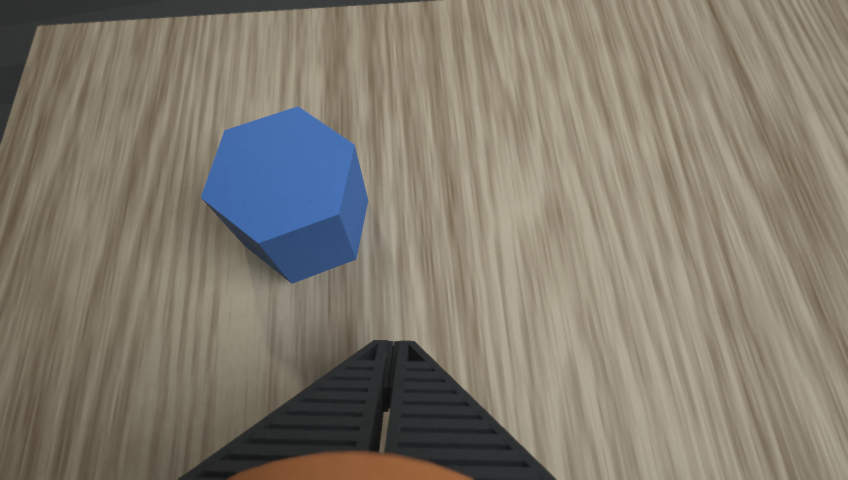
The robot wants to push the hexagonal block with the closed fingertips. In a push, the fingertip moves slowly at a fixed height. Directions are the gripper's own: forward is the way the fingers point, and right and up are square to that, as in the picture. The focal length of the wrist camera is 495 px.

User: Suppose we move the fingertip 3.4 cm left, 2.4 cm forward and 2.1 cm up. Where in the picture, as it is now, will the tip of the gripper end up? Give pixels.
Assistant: (284, 240)

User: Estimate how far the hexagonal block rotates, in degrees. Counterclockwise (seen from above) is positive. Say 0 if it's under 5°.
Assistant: -16

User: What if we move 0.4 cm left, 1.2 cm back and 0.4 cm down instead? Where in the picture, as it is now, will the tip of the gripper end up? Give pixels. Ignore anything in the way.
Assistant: (374, 395)

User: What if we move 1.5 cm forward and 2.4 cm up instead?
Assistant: (396, 248)
